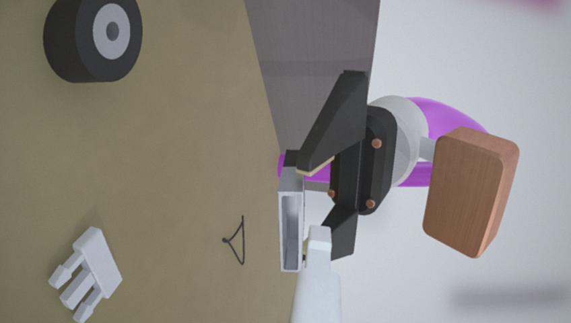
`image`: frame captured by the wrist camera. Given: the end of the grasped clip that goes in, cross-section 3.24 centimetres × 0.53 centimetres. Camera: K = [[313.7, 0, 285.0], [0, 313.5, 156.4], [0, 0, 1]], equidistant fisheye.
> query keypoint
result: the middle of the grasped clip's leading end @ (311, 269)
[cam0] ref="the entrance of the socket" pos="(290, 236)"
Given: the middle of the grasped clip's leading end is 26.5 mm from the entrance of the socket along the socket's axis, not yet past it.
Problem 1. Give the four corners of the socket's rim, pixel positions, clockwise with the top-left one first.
(281, 195), (298, 196), (298, 270), (283, 269)

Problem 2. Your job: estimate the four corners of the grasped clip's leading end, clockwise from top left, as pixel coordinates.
(309, 224), (330, 227), (312, 306), (294, 304)

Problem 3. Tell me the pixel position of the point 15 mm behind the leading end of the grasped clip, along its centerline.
(307, 309)

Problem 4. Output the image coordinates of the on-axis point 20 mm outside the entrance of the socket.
(286, 273)

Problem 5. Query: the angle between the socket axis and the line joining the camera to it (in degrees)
36.1 degrees

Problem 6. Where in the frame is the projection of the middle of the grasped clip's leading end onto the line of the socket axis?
(284, 288)

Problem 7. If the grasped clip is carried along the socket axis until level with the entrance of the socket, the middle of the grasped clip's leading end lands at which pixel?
(311, 218)

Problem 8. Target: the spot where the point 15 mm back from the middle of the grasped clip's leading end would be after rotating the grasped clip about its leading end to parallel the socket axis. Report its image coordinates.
(310, 311)

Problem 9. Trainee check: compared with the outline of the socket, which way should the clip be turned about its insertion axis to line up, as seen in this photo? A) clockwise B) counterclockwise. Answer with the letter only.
B

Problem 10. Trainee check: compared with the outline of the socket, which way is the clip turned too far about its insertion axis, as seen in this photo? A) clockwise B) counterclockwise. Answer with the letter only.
A

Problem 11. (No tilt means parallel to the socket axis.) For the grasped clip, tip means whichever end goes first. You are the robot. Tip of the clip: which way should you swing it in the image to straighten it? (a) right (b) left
b

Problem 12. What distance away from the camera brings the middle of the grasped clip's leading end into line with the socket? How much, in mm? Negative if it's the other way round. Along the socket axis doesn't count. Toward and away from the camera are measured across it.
8.1
